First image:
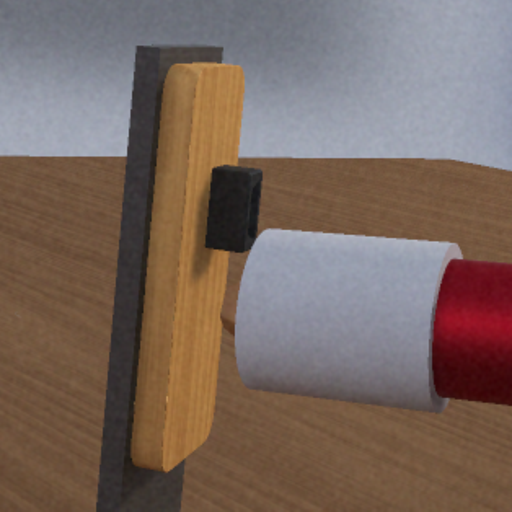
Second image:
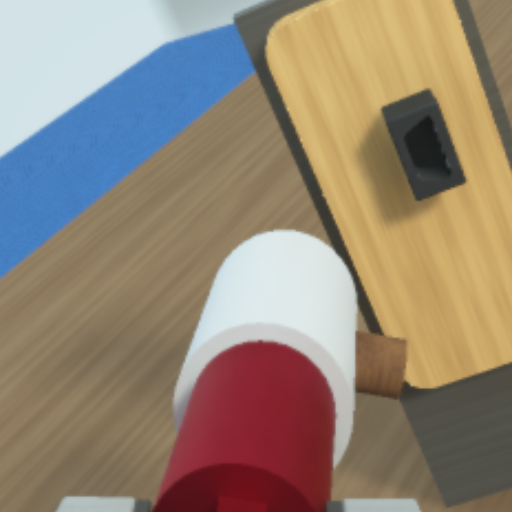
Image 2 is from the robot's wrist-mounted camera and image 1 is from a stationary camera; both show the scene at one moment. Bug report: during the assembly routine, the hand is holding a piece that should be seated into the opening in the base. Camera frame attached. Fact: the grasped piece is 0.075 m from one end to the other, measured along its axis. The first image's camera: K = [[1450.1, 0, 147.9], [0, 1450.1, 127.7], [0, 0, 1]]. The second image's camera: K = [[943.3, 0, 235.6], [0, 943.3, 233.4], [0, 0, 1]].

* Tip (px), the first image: (225, 304)
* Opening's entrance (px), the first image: (253, 211)
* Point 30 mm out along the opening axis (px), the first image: (431, 235)
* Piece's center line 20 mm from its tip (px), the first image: (353, 317)
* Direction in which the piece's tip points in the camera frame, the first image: [-0.91, -0.04, 0.42]
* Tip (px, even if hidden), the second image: (286, 291)
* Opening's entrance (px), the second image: (426, 152)
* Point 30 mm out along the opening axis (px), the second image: (465, 239)
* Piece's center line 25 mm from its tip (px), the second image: (269, 376)
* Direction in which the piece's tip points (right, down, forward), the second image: [0.13, -0.37, 0.92]
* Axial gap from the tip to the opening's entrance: 4.4 mm
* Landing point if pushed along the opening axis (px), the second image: (285, 277)
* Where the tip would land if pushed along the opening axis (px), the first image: (198, 300)
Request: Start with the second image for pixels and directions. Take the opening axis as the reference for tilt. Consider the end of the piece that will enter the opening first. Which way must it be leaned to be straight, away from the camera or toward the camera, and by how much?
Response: Toward the camera, 3.4°
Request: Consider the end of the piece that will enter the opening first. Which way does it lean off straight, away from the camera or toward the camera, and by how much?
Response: Away from the camera, 3.4°
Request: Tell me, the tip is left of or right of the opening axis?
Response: Left
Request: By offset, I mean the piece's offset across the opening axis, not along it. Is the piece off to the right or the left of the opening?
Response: It's off to the left.
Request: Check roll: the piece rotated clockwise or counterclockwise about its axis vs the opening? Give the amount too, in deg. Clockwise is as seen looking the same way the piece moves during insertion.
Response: 30.5 degrees clockwise
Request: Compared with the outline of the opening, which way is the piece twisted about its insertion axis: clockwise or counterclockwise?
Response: It's twisted clockwise.
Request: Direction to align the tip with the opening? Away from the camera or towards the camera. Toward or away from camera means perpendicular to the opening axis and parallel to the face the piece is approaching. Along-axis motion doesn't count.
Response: Towards
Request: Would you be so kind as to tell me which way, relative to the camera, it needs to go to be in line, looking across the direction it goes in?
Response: Toward the camera
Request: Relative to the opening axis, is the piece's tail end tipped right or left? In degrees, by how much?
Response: 5.0 degrees left
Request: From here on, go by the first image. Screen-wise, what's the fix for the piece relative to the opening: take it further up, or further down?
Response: Take it further up on the screen.
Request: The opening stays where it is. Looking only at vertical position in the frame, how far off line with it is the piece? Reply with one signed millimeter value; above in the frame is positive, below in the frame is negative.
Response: -15.4 mm
